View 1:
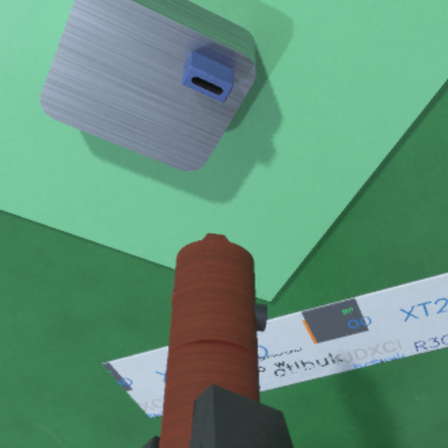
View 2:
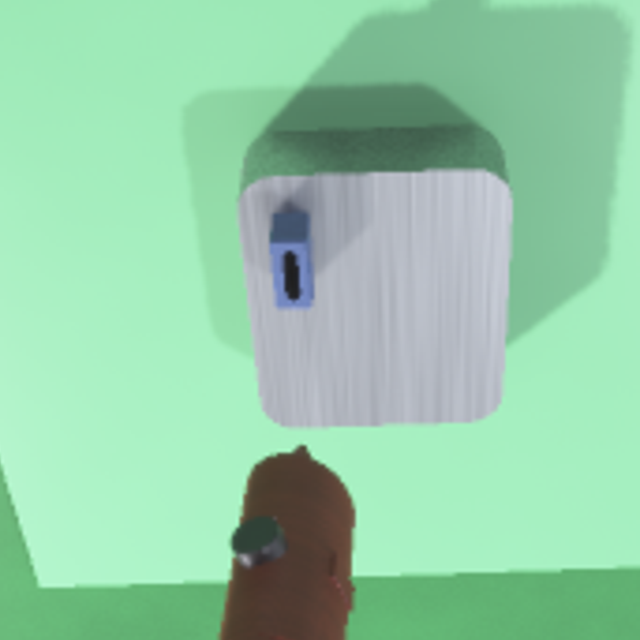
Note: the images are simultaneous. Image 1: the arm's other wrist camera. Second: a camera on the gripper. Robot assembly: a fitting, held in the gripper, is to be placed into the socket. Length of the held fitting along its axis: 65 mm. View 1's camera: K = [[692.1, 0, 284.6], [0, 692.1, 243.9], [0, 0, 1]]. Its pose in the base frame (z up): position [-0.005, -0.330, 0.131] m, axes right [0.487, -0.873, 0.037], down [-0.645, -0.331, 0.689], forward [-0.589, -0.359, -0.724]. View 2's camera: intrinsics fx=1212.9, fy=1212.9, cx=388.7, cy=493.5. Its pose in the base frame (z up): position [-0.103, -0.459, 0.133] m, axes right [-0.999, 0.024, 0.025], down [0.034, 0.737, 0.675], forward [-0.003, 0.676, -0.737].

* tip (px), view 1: (216, 235)
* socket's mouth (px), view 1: (207, 85)
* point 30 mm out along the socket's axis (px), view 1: (201, 158)
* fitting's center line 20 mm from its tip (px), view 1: (214, 305)
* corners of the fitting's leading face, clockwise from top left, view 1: (207, 232), (225, 234), (224, 238), (206, 236)
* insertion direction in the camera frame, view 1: [-0.04, -0.69, 0.72]
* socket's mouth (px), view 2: (291, 276)
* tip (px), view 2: (306, 456)
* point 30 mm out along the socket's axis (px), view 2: (283, 402)
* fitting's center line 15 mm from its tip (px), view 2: (295, 549)
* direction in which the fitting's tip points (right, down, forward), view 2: [0.03, -0.68, 0.73]
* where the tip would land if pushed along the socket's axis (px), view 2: (315, 238)
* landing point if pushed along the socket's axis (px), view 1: (222, 107)
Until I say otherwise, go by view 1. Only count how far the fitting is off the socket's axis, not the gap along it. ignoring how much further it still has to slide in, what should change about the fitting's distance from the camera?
make it closer
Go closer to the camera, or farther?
Closer.
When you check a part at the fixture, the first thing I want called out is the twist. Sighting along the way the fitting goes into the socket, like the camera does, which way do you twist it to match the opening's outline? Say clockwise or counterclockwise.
clockwise
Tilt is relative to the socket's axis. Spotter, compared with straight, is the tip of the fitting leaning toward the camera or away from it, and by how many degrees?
Away from the camera, 3.1°
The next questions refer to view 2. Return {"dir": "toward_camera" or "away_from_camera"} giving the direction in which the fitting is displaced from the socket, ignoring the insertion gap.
{"dir": "toward_camera"}
